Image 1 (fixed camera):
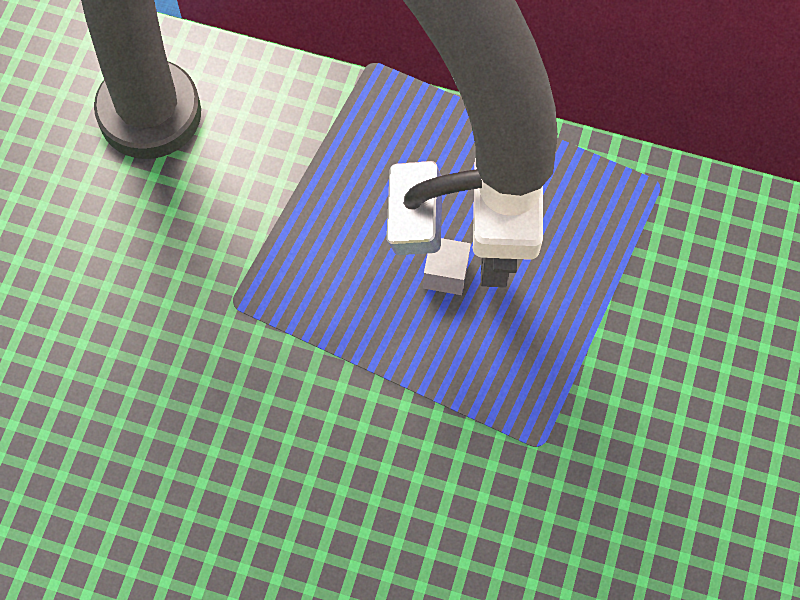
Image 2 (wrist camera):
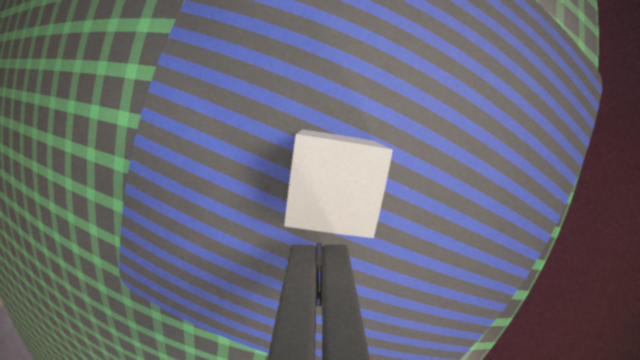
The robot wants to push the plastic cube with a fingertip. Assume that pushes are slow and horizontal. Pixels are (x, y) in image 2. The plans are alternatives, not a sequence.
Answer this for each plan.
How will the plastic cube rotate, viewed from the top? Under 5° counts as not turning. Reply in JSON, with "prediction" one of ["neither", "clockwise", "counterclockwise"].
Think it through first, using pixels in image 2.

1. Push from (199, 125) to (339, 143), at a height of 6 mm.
Center of mass: (334, 178)
Looking along the push, its line passes 13 mm left of the center of mass.
Pushing on the left turns it clockwise.
Answer: {"prediction": "clockwise"}

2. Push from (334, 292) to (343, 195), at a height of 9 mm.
Center of mass: (334, 178)
Looking along the push, its line passes 5 mm right of the center of mass.
Pushing on the right turns it counterclockwise.
Answer: {"prediction": "counterclockwise"}

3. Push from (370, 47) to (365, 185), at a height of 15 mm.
Center of mass: (334, 178)
Looking along the push, its line passes 13 mm left of the center of mass.
Pushing on the left turns it clockwise.
Answer: {"prediction": "clockwise"}
